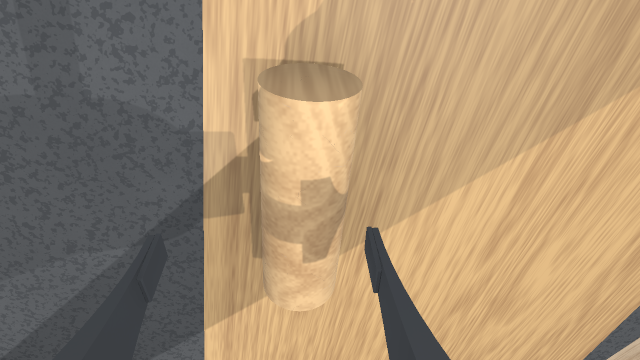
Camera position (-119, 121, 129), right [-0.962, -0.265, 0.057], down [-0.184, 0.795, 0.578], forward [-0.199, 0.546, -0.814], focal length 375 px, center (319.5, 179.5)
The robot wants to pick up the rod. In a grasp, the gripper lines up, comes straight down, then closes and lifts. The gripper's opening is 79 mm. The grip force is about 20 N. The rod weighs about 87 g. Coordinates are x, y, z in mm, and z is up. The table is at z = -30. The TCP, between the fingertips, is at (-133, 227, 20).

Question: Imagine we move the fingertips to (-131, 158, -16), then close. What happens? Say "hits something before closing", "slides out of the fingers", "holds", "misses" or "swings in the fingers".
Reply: misses
